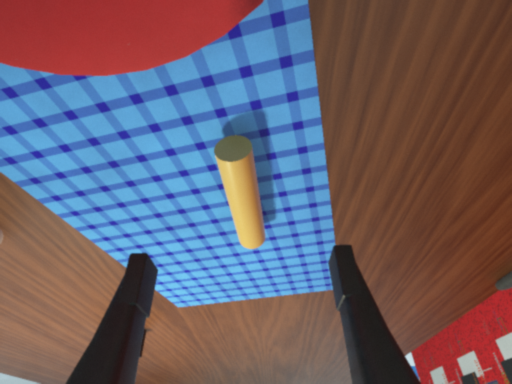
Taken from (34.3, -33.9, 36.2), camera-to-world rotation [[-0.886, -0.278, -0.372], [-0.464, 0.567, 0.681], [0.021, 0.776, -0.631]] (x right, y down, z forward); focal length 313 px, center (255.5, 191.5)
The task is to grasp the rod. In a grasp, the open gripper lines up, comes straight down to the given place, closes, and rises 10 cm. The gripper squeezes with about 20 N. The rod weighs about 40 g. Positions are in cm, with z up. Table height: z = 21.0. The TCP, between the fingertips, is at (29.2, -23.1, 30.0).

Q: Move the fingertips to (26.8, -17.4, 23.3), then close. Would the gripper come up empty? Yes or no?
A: Yes

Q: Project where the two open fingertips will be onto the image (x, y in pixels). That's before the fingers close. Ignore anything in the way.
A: (186, 214) and (290, 209)

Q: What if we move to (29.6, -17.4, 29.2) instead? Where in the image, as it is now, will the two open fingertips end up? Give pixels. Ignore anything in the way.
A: (124, 288) and (256, 283)

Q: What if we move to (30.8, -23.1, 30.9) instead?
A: (108, 274) and (301, 267)
